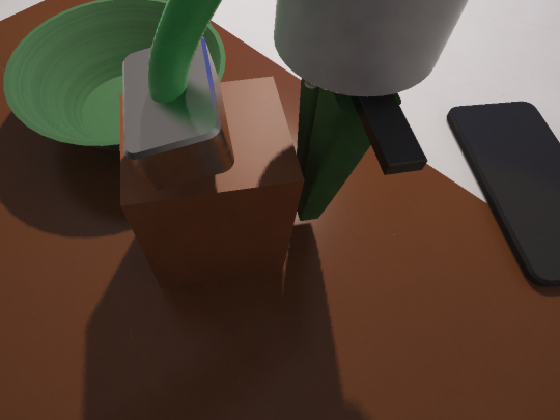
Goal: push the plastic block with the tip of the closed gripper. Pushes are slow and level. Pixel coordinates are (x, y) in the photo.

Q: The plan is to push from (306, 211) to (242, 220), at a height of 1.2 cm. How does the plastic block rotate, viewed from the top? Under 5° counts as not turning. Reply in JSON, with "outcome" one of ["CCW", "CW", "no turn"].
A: {"outcome": "no turn"}
